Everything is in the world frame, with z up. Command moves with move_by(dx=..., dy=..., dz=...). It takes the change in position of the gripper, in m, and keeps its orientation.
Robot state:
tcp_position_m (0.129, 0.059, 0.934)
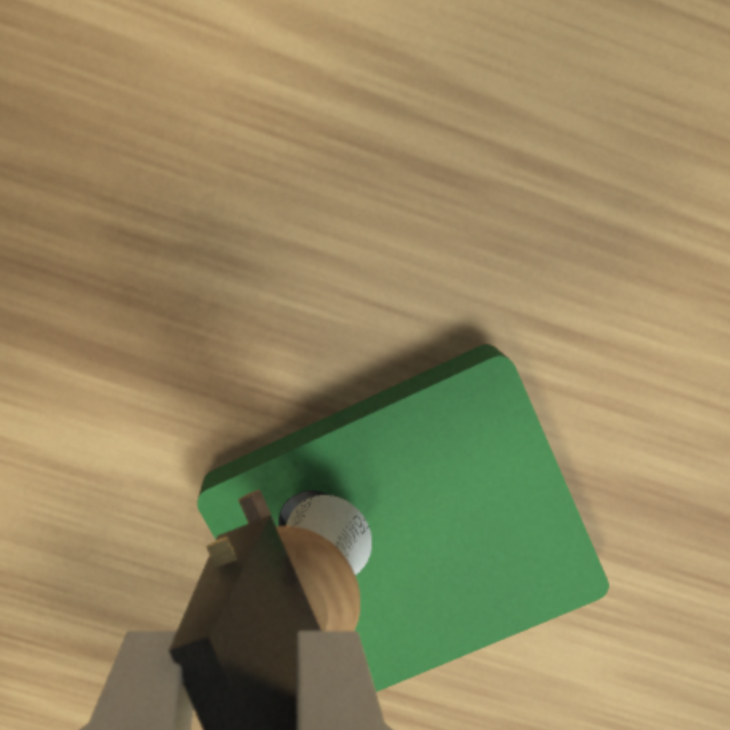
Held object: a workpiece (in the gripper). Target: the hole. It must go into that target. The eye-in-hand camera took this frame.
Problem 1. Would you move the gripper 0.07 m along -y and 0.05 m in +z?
move_by(dx=0.000, dy=-0.070, dz=0.050)
